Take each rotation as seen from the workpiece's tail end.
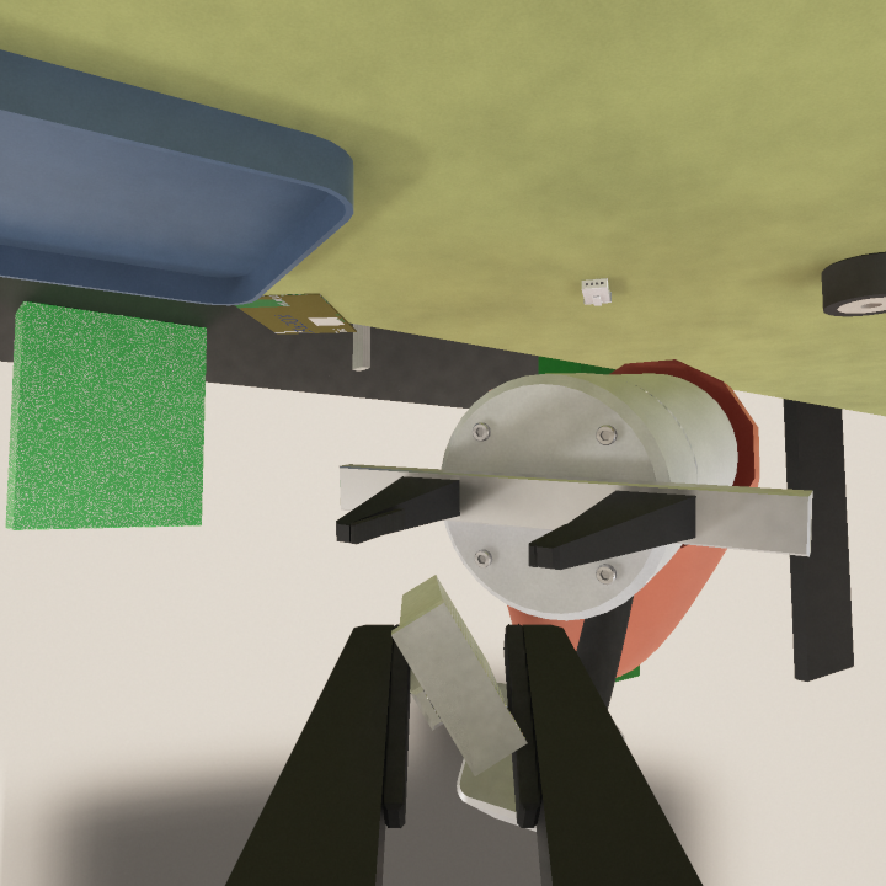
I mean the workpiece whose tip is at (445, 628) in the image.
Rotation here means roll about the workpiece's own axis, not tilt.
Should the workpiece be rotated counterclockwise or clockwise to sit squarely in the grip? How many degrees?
Clockwise, 31.0°

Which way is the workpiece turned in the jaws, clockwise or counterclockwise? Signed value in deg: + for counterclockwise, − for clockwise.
31.0
